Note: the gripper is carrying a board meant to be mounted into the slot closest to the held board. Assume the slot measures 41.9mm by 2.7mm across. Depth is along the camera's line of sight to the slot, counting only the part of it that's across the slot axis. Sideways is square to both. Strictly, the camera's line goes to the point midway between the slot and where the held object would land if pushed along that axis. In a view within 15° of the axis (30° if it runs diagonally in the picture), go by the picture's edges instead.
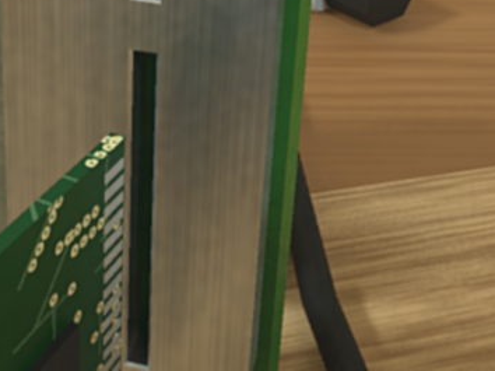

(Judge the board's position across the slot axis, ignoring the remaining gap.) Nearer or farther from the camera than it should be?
farther
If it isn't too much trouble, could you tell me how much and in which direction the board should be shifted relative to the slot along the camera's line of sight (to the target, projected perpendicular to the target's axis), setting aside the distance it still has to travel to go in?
4.1 mm toward the camera
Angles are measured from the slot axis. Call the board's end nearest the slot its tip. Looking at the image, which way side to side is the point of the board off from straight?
Right
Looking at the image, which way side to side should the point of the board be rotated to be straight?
Left
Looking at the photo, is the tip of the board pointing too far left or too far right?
It's pointing too far right.
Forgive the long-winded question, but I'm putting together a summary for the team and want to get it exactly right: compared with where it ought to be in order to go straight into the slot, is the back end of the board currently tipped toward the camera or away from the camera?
Away
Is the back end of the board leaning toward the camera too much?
No
